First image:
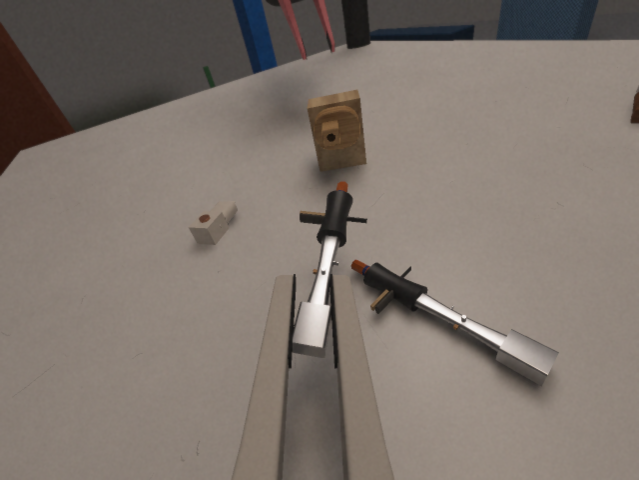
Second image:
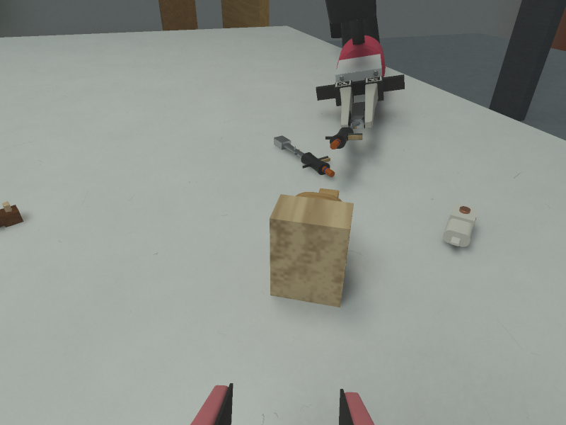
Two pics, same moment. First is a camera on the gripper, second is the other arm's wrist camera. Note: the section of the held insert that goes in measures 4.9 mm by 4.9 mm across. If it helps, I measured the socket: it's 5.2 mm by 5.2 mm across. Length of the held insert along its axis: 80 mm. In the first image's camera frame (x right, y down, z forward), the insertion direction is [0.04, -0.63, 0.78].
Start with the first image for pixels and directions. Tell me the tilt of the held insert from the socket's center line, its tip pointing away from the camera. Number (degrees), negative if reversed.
-6
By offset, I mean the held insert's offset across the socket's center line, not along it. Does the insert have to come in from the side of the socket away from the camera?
No
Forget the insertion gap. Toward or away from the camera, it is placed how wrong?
Too much toward the camera
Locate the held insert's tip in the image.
(342, 185)
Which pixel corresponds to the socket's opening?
(331, 137)
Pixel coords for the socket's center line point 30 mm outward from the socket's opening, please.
(331, 158)
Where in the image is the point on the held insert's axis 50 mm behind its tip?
(324, 270)
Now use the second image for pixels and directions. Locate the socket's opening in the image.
(328, 197)
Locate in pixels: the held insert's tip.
(333, 146)
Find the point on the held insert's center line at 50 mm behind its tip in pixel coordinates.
(351, 128)
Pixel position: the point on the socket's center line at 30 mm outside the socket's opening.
(334, 173)
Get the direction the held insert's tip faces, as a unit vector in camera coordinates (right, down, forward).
[-0.39, 0.42, -0.82]
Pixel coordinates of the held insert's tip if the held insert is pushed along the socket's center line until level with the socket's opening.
(319, 192)
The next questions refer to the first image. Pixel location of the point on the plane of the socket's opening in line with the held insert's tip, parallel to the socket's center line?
(338, 133)
